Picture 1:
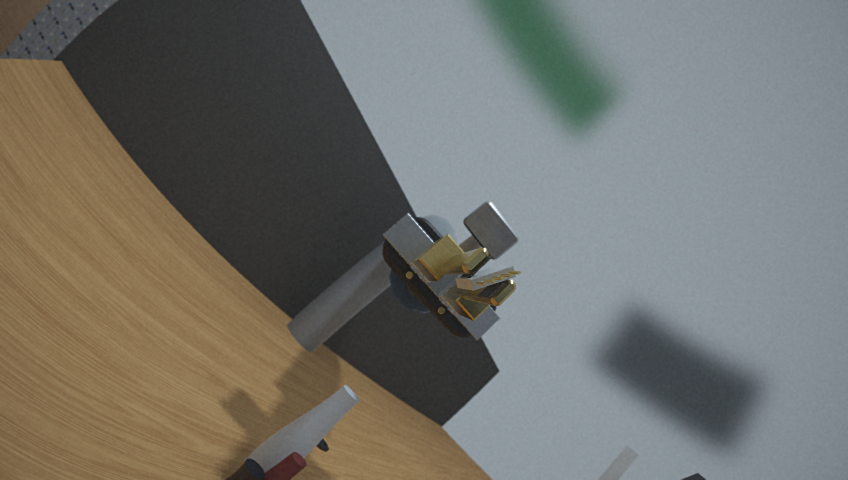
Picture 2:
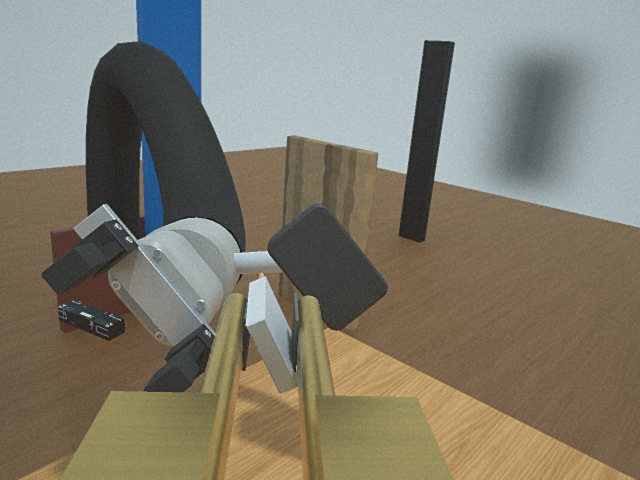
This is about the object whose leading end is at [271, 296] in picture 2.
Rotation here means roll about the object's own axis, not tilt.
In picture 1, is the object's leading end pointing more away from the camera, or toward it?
Toward

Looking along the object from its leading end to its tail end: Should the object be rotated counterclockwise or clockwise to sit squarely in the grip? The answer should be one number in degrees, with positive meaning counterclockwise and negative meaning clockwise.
25.8

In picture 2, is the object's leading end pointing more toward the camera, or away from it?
Away
